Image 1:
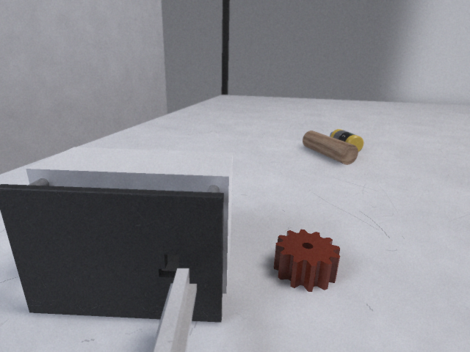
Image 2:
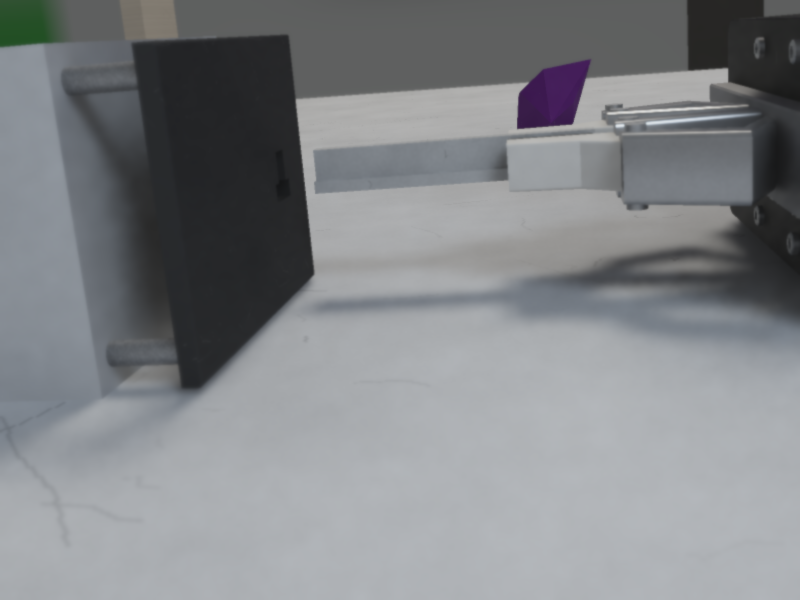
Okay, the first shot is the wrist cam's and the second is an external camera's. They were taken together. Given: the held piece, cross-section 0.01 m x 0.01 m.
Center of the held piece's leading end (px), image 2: (317, 170)
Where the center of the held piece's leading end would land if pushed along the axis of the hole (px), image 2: (288, 171)
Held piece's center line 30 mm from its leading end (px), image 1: (166, 349)
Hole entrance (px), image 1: (172, 266)
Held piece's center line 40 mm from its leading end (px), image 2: (482, 157)
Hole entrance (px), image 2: (281, 175)
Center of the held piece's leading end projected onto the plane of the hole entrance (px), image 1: (187, 267)
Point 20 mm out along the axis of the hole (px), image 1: (158, 303)
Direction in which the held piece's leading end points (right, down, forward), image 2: [-0.99, 0.05, 0.13]
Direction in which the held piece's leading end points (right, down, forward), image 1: [-0.01, -0.35, 0.94]
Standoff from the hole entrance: 7 mm
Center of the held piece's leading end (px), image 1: (183, 279)
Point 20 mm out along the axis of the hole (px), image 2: (364, 169)
